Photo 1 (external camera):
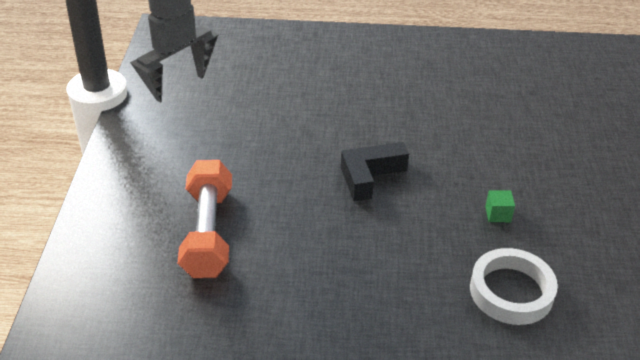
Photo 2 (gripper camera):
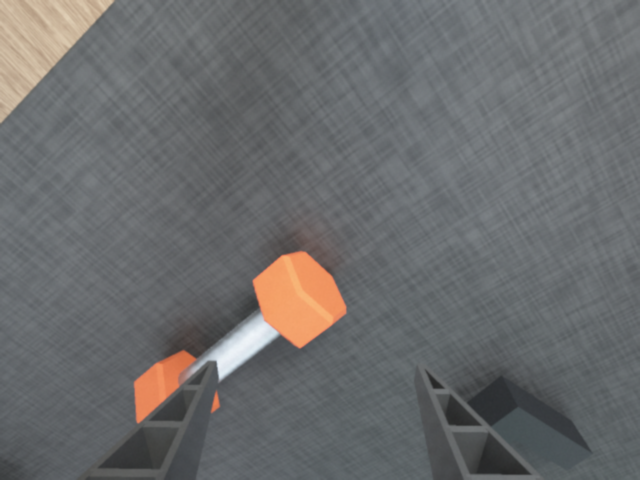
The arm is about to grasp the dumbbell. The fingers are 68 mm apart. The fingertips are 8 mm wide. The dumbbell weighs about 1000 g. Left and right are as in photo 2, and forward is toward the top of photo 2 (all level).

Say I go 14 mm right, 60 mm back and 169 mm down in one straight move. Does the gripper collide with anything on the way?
Yes.
